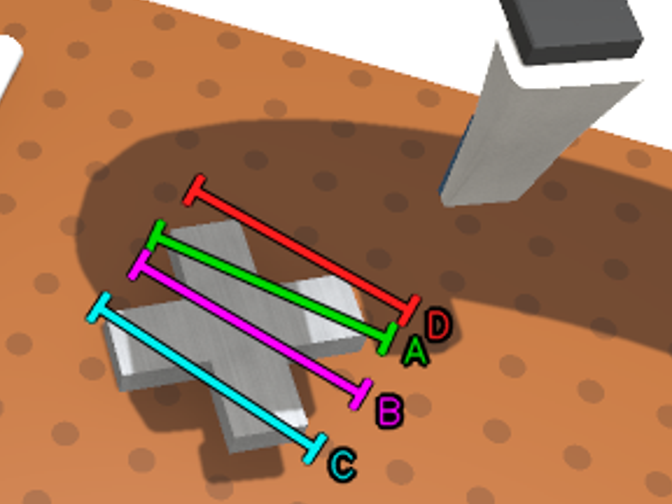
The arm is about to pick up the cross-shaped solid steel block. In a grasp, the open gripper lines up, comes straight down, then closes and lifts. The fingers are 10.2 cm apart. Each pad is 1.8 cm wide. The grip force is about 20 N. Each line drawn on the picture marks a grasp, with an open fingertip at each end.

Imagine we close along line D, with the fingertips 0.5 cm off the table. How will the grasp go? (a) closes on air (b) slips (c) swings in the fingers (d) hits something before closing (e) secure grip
b
